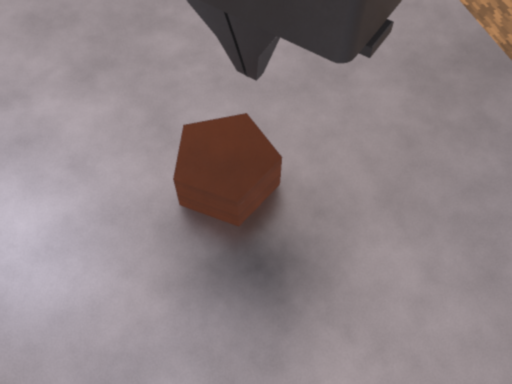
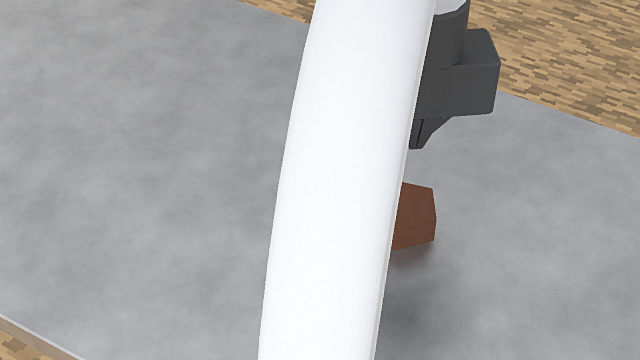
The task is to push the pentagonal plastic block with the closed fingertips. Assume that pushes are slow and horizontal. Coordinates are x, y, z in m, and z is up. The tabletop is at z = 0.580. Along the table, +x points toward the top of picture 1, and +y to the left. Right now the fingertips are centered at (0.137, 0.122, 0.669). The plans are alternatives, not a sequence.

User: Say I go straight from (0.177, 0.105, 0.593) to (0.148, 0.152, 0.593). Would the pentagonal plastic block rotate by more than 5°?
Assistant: Yes.

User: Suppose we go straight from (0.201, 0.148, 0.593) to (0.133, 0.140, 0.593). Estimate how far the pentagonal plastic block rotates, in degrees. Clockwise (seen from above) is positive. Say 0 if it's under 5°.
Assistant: 0

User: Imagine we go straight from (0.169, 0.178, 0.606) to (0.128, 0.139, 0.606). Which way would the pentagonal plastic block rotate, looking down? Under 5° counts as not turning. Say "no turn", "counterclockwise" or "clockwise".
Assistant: counterclockwise

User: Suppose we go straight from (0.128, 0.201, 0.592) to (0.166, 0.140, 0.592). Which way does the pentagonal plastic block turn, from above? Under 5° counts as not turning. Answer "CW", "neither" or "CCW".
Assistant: CW

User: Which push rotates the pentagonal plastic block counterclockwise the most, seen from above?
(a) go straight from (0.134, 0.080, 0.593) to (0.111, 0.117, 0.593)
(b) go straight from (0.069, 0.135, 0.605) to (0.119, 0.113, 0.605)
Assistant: (b)

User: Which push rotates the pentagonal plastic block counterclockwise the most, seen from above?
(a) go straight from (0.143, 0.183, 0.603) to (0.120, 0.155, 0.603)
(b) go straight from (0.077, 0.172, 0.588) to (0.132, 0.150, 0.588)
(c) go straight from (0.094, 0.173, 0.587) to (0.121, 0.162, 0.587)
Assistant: (a)
